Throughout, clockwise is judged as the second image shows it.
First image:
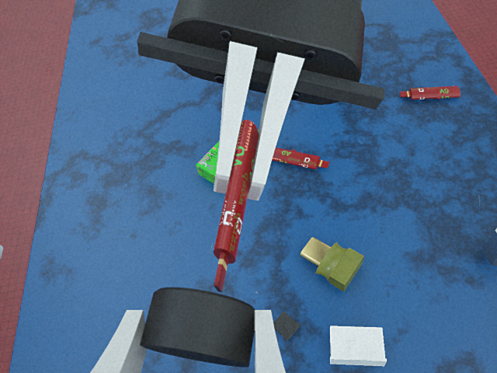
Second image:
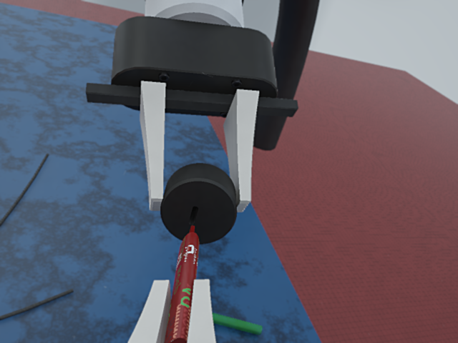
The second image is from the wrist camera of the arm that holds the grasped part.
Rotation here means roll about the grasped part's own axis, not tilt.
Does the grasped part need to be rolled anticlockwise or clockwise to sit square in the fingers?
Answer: anticlockwise
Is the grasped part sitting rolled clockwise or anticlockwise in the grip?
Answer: clockwise
